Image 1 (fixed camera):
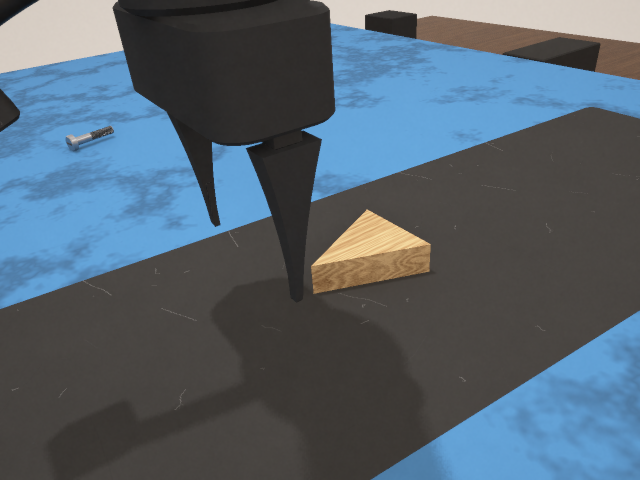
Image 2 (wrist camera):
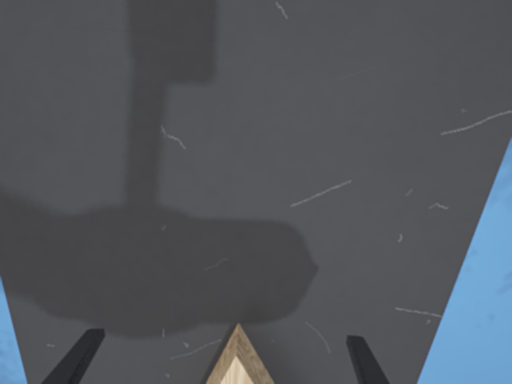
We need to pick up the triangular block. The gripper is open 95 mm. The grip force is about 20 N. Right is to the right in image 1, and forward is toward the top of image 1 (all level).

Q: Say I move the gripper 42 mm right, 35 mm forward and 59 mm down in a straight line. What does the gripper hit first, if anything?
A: The table
